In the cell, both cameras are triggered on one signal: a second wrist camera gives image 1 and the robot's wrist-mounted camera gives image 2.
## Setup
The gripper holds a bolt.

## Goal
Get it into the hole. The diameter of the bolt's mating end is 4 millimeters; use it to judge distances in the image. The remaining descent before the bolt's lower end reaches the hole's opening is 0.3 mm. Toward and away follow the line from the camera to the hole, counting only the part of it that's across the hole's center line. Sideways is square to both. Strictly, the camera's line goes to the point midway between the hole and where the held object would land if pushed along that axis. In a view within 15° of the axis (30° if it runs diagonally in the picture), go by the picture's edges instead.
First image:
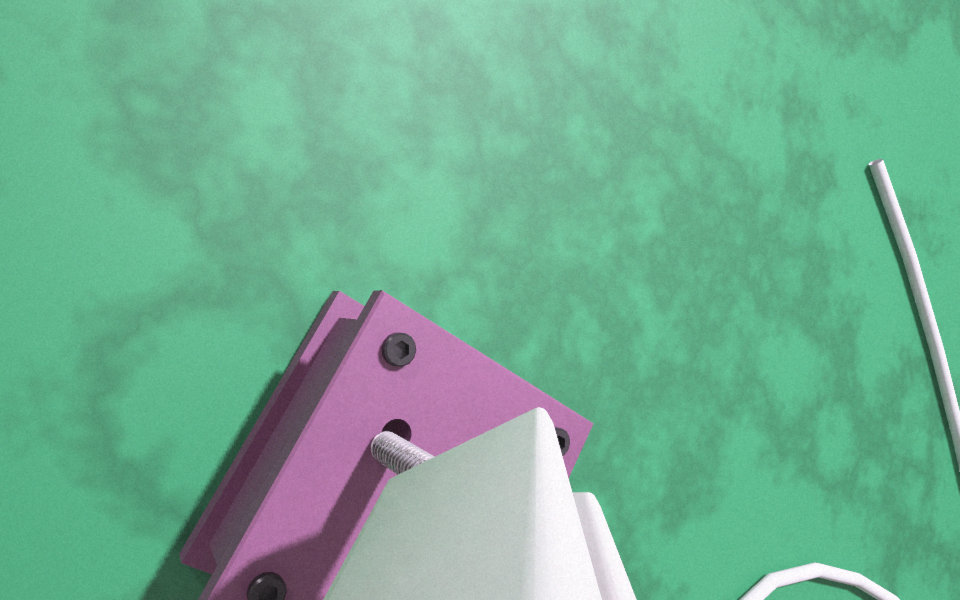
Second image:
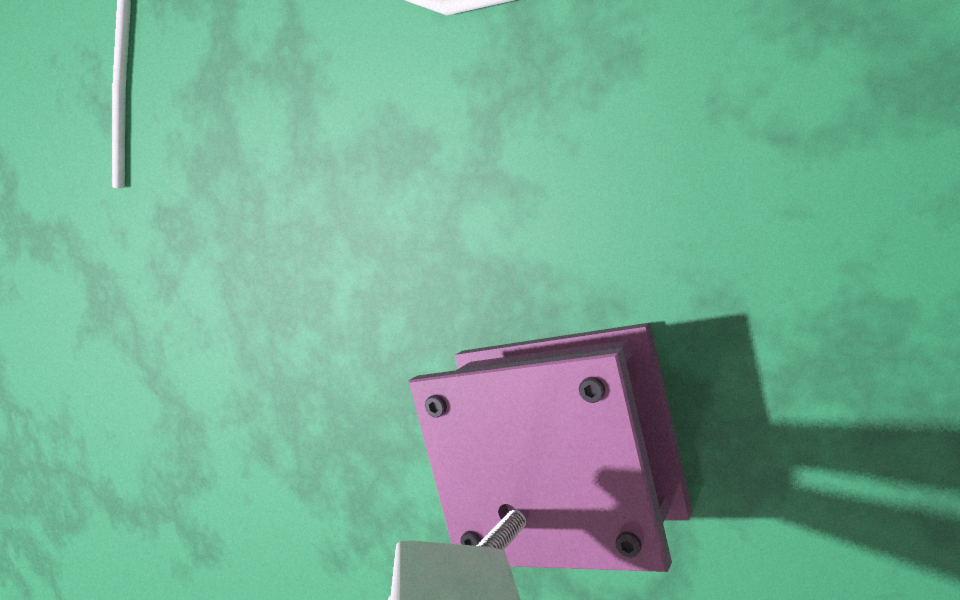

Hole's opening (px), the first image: (396, 435)
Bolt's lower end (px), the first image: (384, 446)
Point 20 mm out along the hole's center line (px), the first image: (468, 471)
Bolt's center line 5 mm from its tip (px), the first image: (400, 456)
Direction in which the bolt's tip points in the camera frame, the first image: [-0.50, -0.06, 0.86]
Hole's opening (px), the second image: (508, 514)
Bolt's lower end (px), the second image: (517, 519)
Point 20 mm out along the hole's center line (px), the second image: (456, 572)
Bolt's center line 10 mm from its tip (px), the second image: (494, 543)
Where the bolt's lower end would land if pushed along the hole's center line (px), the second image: (517, 518)
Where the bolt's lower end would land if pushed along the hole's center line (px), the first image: (383, 445)
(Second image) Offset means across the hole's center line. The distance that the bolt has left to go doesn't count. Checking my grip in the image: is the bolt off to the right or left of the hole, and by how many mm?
Right, 2 mm
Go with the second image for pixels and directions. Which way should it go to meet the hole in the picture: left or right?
Left
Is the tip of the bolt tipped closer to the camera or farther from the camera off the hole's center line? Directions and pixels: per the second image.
Farther
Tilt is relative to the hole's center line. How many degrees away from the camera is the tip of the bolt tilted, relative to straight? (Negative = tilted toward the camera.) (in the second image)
3.0°
